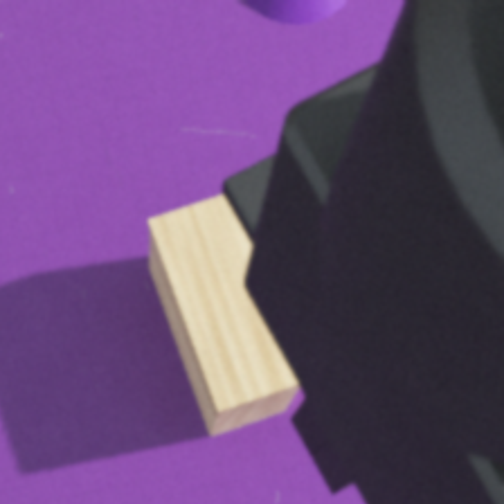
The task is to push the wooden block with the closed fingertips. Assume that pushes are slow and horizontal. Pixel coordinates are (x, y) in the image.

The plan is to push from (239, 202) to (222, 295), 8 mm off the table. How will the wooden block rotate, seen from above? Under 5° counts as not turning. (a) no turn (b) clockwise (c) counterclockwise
c
